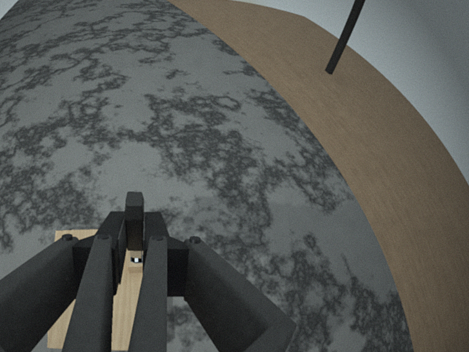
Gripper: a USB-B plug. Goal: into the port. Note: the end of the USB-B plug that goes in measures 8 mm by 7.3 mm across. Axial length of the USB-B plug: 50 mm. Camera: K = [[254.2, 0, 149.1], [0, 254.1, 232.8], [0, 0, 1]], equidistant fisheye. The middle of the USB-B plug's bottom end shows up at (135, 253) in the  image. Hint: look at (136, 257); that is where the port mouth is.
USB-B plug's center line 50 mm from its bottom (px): (134, 199)
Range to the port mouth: 17.5 cm
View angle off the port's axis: 20°
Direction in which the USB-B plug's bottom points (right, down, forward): [-0.02, 0.61, 0.79]
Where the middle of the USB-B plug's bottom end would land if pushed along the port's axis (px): (136, 257)
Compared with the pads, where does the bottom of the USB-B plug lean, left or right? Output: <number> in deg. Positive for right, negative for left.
0
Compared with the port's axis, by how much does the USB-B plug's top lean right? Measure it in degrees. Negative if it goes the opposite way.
2
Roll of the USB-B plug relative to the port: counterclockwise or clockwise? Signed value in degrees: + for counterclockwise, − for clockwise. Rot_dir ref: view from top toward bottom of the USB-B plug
-3
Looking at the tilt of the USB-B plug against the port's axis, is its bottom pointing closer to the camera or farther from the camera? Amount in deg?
Closer, 12°
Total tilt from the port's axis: 12°
